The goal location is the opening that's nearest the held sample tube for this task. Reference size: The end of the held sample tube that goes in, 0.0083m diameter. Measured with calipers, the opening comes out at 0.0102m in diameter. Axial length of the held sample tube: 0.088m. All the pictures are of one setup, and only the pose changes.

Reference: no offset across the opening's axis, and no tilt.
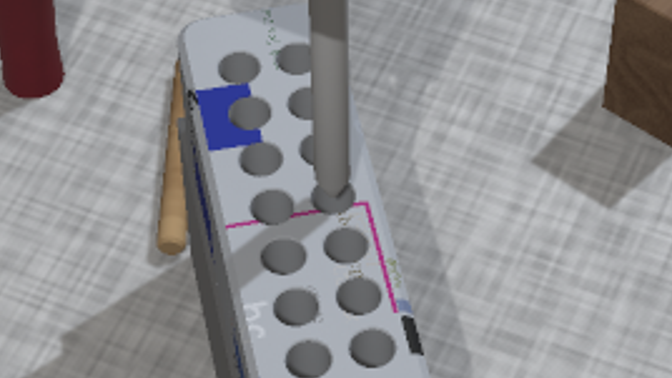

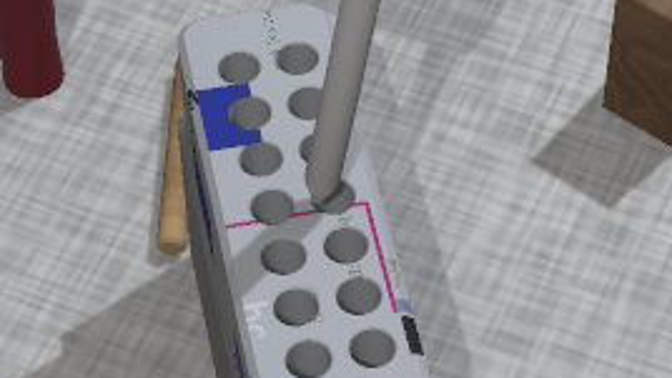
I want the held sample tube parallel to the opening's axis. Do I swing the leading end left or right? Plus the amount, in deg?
9 deg right

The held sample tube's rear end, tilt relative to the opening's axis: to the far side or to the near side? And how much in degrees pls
3 deg to the far side

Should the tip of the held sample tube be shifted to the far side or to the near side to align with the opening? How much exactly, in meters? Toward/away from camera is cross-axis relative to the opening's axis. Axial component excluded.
0.0016 m to the far side
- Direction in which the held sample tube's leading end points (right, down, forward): [-0.17, 0.65, 0.74]
